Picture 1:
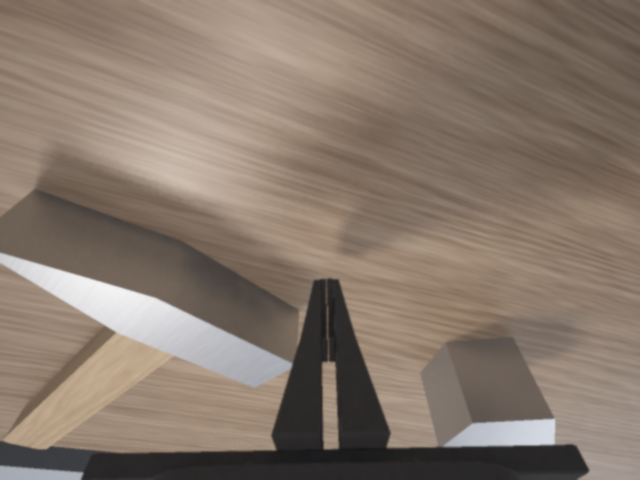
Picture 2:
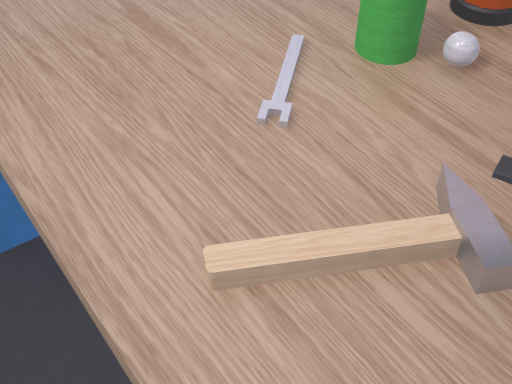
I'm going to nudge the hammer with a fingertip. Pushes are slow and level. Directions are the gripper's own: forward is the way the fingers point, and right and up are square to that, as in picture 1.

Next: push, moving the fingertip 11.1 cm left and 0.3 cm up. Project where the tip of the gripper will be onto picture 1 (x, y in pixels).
(53, 293)

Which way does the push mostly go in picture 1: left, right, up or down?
left

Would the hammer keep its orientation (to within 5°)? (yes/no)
no

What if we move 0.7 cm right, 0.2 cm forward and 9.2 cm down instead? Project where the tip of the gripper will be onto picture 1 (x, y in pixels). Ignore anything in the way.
(341, 388)
